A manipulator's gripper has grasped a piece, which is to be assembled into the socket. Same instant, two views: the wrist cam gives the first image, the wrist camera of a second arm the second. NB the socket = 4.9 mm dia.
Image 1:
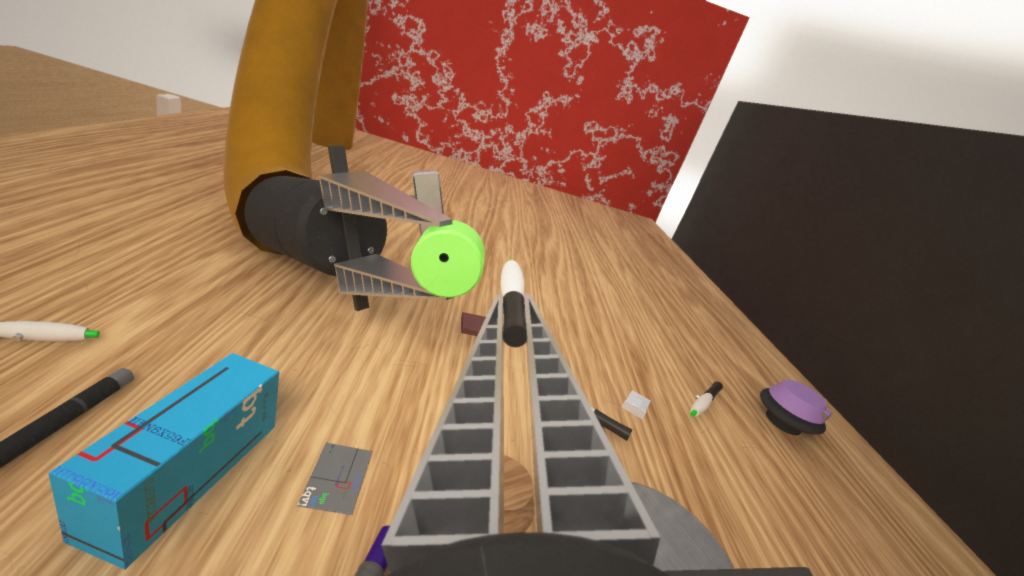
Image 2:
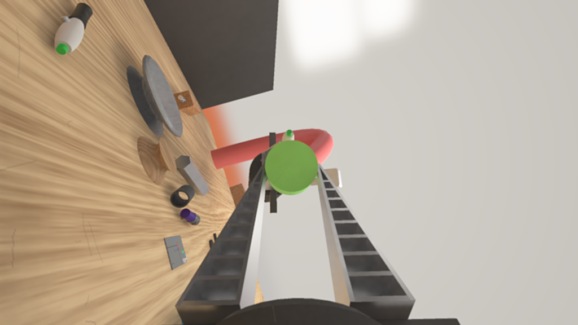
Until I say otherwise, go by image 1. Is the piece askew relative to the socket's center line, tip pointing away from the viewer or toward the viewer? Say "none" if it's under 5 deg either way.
none
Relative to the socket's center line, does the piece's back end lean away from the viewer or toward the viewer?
Away
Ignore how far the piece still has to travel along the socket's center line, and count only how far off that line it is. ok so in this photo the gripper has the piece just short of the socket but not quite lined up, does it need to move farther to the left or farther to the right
farther to the left
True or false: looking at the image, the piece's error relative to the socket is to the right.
True
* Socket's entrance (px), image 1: [443, 257]
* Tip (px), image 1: [511, 263]
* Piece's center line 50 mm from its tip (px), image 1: [513, 306]
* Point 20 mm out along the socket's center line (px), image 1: [438, 271]
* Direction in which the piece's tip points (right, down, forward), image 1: [-0.02, -0.42, 0.91]
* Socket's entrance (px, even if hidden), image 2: [296, 172]
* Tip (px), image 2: [289, 131]
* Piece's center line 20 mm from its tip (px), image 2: [288, 139]
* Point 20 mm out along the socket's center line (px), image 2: [294, 177]
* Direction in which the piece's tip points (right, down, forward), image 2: [0.07, -0.23, -0.97]
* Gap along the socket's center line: 0.0 cm
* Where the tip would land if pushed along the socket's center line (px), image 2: [289, 131]
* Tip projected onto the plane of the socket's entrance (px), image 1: [511, 263]
